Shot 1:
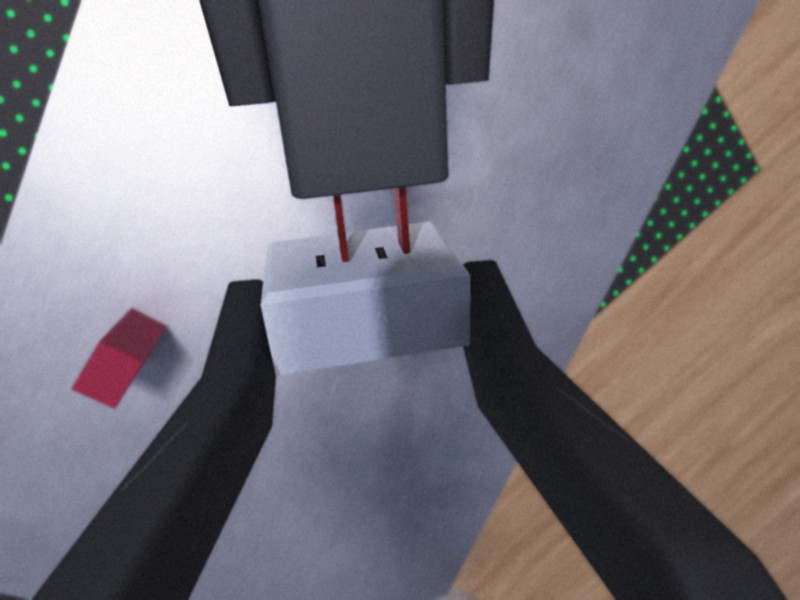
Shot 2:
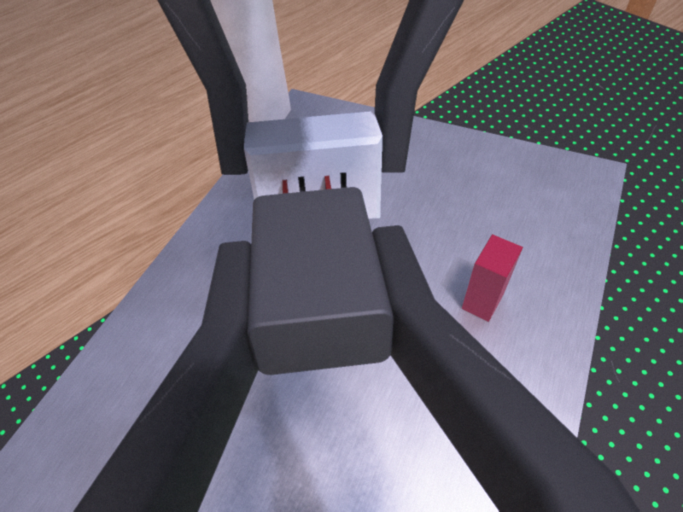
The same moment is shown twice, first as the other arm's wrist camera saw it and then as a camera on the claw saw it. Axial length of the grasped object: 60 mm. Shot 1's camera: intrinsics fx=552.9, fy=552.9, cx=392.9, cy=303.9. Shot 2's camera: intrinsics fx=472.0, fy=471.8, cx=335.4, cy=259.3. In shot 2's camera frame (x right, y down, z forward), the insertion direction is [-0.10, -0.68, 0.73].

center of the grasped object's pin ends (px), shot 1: (374, 253)
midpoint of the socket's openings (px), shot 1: (351, 256)
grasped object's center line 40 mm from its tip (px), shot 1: (353, 42)
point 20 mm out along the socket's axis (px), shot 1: (339, 160)
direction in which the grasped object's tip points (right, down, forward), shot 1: [0.08, 0.88, 0.46]
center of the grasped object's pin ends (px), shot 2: (306, 185)
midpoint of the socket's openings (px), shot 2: (322, 183)
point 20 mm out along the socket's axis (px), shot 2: (328, 224)
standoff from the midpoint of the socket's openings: 0.2 mm
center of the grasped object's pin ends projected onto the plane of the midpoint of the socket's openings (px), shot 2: (306, 185)
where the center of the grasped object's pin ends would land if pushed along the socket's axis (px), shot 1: (374, 253)
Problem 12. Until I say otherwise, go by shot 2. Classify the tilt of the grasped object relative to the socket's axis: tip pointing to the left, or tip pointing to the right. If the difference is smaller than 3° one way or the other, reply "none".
none
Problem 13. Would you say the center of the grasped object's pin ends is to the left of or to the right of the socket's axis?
left
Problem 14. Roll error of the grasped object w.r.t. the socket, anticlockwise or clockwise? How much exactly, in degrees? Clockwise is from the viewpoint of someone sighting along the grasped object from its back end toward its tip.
0°
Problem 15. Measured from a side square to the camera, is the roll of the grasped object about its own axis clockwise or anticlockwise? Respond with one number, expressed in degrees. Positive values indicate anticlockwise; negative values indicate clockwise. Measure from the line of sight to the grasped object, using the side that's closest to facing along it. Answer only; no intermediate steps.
0
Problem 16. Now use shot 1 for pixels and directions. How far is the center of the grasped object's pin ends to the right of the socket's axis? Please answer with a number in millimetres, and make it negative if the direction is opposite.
5.0
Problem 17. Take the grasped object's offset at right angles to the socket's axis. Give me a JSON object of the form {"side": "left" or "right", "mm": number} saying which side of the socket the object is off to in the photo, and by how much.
{"side": "right", "mm": 5.0}
